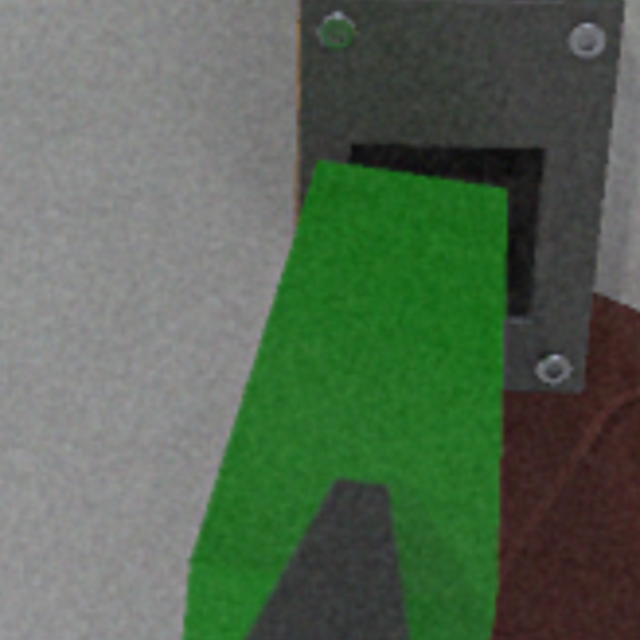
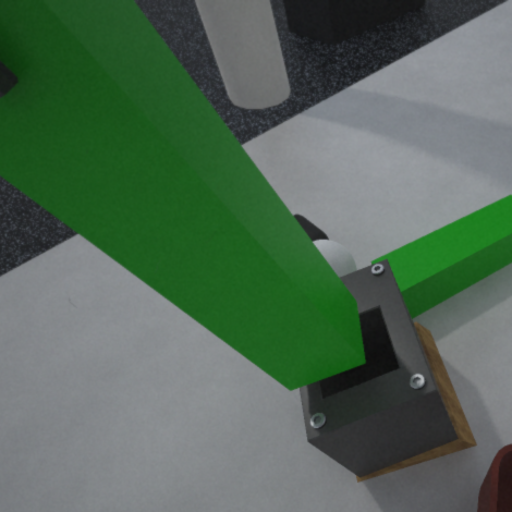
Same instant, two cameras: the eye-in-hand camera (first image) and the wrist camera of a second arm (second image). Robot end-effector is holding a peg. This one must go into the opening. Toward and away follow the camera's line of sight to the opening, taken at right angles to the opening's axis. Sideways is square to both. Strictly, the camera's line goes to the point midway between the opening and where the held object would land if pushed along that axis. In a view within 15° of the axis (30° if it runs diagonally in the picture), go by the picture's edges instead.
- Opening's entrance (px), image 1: (442, 235)
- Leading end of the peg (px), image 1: (400, 261)
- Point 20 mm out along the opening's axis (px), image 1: (449, 294)
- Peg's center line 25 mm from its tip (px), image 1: (388, 331)
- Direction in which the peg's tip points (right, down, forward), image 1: [0.06, -0.43, 0.90]
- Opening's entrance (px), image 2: (351, 349)
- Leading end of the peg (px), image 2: (325, 344)
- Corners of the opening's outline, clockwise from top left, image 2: (309, 333), (378, 306), (399, 367), (321, 397)
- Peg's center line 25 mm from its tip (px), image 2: (286, 304)
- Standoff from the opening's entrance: 0.96 cm
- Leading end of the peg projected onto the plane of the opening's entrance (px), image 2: (335, 356)
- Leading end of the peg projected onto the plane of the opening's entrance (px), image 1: (398, 234)
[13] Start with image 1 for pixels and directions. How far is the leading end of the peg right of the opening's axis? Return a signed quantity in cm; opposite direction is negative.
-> -0.70
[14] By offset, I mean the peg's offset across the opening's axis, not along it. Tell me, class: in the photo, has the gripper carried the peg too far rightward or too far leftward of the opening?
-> It has carried it too far leftward.
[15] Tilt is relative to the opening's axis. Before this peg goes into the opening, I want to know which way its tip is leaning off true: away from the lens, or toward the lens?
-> Away from the lens
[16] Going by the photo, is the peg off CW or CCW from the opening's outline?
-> It's off 5° CW.
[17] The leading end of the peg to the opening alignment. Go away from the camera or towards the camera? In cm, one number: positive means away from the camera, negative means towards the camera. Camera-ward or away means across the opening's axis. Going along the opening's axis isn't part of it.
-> 0.09
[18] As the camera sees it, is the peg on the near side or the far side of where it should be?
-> the near side
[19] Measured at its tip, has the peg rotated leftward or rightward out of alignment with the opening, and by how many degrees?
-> Rightward, 5°
